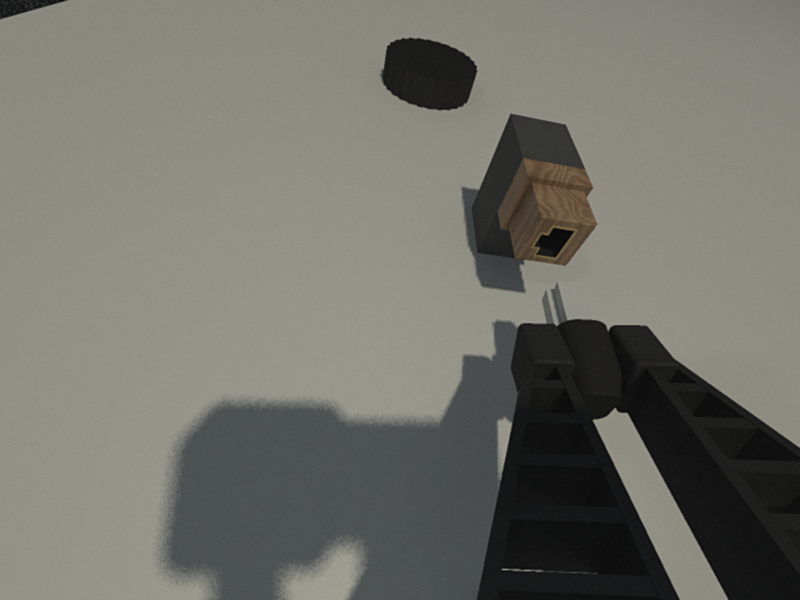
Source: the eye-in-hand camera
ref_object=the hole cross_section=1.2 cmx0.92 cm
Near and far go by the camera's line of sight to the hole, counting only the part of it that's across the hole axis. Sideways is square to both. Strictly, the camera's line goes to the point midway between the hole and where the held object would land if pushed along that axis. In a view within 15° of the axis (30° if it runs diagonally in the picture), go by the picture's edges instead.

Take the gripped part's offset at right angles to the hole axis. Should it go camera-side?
Yes.
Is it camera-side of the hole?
No.
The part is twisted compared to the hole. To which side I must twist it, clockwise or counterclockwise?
Clockwise
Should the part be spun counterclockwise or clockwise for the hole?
Clockwise
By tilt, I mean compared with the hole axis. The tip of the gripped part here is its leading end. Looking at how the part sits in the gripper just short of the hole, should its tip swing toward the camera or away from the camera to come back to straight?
Its tip should swing 2° toward the camera.
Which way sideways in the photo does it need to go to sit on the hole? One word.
right
